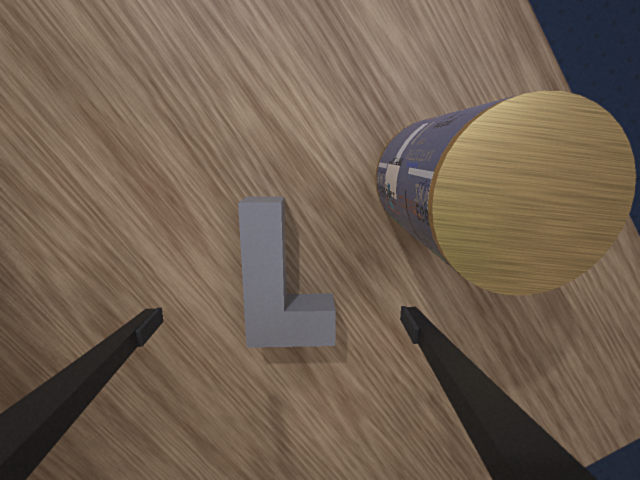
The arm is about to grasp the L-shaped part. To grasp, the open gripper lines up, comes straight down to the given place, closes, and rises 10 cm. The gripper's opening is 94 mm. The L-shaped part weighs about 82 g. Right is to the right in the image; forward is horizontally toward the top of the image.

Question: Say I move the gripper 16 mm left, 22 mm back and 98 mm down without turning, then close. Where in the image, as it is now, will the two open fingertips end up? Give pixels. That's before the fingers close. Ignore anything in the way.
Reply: (200, 278) and (338, 278)

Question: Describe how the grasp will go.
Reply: It's held firmly, and lifts cleanly.
